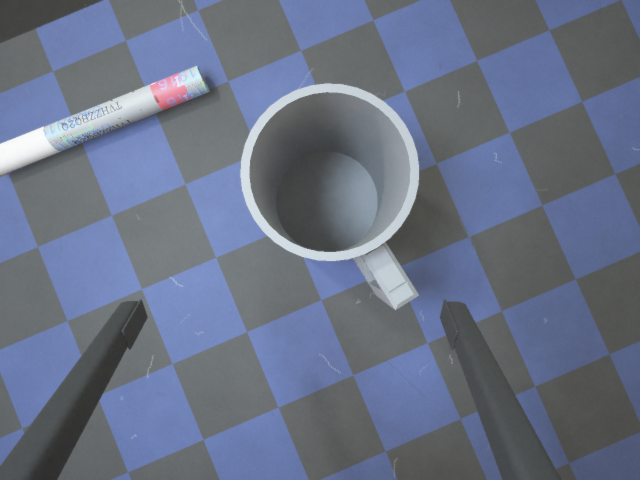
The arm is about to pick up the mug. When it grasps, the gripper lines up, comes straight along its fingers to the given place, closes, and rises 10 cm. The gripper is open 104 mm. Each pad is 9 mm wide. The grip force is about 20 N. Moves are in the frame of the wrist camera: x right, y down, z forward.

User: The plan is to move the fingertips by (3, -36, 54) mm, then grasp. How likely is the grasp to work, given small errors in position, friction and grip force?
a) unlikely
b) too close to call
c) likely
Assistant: b

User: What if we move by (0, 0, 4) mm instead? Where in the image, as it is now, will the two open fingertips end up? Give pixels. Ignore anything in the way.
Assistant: (149, 306) and (438, 306)

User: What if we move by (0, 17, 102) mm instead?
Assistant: (220, 307) and (389, 307)
